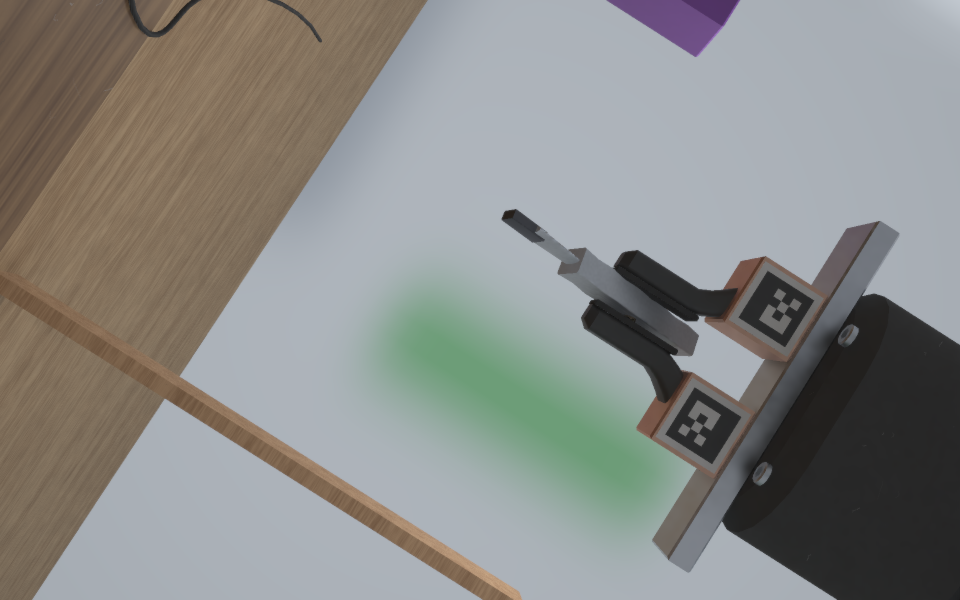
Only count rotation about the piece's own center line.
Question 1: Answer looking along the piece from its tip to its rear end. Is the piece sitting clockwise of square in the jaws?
No
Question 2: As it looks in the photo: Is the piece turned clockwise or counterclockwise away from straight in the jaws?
Counterclockwise
